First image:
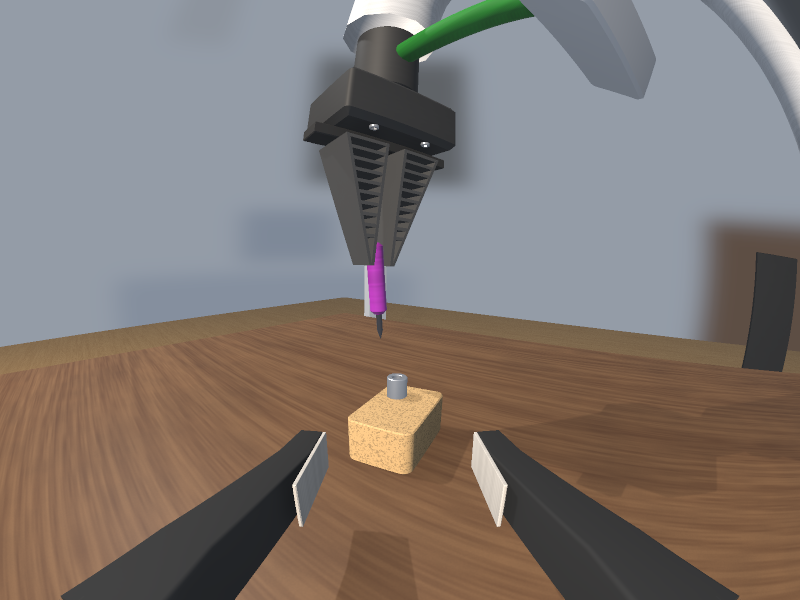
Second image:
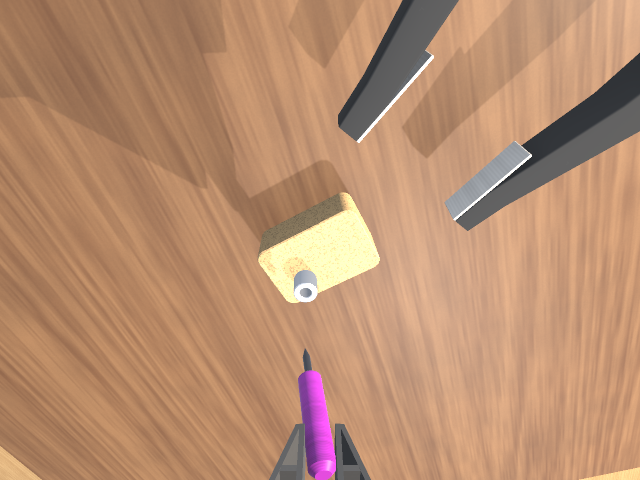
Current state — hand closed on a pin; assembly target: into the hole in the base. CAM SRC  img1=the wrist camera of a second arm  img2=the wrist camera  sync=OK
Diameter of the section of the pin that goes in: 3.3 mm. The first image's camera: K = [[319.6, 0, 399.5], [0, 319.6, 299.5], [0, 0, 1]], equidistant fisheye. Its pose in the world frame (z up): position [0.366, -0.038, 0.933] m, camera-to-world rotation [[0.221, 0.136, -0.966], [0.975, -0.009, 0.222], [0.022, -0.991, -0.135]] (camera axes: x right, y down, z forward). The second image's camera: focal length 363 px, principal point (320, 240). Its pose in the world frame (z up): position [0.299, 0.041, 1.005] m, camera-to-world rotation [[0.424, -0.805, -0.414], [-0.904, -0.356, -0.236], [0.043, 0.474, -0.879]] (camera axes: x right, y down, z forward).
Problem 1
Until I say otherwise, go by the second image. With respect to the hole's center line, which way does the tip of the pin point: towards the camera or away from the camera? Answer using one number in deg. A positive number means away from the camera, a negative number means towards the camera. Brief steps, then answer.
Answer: Tip at (305, 348)
50 mm back along its center line: (321, 462)
If it were straight, that would be at (306, 463)
The difference has a component of 0.2 px towards the camera
At about 1.83 px/mm, that's 0.2 / 1.83 = 0.1 mm
Its rear end leans asin(0.1 / 50) = 0° that way
=> 0
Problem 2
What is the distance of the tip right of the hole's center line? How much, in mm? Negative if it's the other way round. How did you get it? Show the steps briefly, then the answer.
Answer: Tip at (305, 348), hole at (305, 293)
Gap along the axis ≈ 17.9 mm
Pushed straight in, it lands at (304, 321)
Its miss has a component of 1.0 px left
Scale that way ≈ 2.11 px/mm
Offset = 1.0 / 2.11 = 0.5 mm
=> -0.5
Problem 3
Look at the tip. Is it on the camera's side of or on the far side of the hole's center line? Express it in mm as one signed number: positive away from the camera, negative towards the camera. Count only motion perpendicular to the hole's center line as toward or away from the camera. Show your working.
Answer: The second image: tip at (305, 348), hole at (305, 293)
The first image: tip at (380, 338), hole at (397, 376)
Let g be the gap along the axis, d the offset away from the second image's camera, and s the offset to the right in the second image
s ≈ -0.5 mm
In the second image it looks 24.4 mm out along the axis: 0.6 g + 0.8 d = 24.4
In the first image it looks 21.7 mm out along the axis: 0.93 g + 0.29 d - 0.22 s = 21.7
Solving: g = 17.9 mm, d = 17.1 mm
=> 17.1
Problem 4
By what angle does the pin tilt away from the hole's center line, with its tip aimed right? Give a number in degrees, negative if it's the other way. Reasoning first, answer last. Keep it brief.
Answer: Tip at (305, 348)
50 mm back along its center line: (321, 462)
If it were straight, that would be at (306, 463)
The difference has a component of 15.2 px right
At about 3.1 px/mm, that's 15.2 / 3.1 = 4.9 mm
Its rear end leans asin(4.9 / 50) = 6° that way, so its tip points left
=> -6
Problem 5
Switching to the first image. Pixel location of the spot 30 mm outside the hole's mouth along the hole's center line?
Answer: (398, 323)
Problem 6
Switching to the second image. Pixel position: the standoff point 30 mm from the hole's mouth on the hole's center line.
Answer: (306, 339)
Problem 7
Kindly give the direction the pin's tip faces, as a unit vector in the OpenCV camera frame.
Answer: [-0.14, -0.47, 0.87]
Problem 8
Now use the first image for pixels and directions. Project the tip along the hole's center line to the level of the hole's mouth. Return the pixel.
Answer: (380, 367)
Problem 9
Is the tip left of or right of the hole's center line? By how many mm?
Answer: left, 9.5 mm
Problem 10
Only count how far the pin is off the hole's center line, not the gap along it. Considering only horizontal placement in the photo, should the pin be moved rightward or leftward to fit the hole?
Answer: It should be moved rightward.
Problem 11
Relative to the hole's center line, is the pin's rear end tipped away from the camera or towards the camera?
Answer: towards
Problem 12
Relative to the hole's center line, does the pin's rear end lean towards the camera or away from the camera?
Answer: towards
